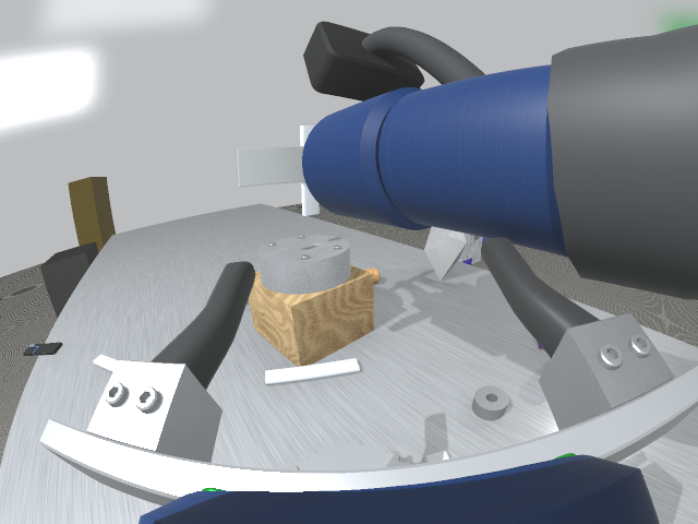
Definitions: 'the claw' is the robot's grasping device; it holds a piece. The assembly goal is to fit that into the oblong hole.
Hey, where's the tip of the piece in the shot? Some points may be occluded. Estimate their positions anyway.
(310, 214)
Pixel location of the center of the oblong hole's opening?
(311, 246)
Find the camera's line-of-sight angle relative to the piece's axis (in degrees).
73
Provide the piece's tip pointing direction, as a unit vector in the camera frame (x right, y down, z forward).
[-0.02, 0.89, 0.45]
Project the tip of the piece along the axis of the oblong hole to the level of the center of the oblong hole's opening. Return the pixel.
(313, 246)
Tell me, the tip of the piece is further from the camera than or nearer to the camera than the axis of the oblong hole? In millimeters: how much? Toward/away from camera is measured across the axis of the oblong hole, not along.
Hard to tell from this view: probably between 5.0 mm nearer and 8.0 mm further. I'd look again from closer, or from another side.
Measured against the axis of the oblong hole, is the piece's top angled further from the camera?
no
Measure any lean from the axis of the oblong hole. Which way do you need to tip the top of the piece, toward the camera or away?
away
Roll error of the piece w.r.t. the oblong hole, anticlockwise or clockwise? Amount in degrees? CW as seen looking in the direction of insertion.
Hard to tell from this view: somewhere between 33° clockwise and 4° clockwise. A closer look or another angle would help.
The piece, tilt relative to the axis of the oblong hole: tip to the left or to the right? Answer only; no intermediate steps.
left
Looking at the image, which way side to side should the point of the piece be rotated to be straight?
Right
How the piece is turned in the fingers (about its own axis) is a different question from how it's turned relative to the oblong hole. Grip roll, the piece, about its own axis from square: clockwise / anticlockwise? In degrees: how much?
Unclear from this view: probably between 6° clockwise and 23° anticlockwise. A closer look or another angle would help.
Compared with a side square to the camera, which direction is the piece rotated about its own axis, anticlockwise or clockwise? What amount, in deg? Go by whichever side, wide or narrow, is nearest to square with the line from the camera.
Unclear from this view: somewhere between 3° anticlockwise and 32° anticlockwise. A closer look or another angle would help.
